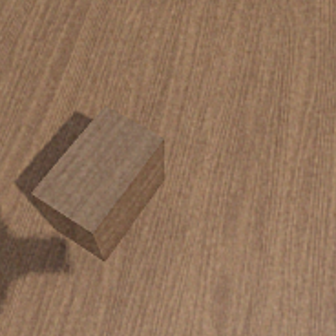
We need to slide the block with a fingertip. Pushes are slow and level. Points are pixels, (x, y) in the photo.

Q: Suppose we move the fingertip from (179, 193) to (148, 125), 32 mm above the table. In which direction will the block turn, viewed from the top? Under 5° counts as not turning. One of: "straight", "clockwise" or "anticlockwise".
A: anticlockwise

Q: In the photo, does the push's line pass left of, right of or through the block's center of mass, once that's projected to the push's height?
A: Right of it

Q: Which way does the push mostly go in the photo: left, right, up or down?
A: up
